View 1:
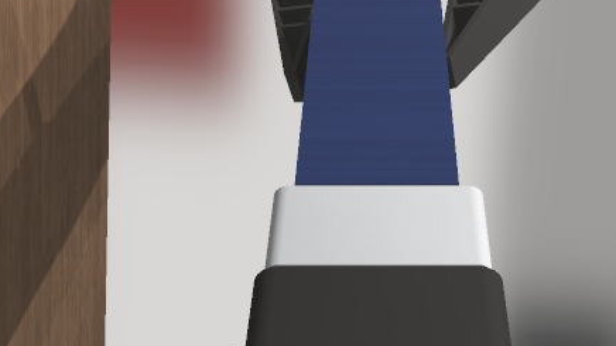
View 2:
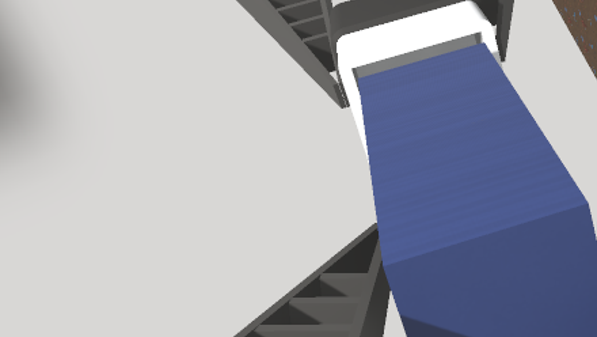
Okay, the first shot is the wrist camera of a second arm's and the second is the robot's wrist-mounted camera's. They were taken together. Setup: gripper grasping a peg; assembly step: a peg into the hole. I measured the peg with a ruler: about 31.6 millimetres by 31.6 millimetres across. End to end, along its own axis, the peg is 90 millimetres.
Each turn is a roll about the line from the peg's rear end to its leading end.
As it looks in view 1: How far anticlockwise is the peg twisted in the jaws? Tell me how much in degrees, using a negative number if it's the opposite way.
-13
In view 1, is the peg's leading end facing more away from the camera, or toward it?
toward
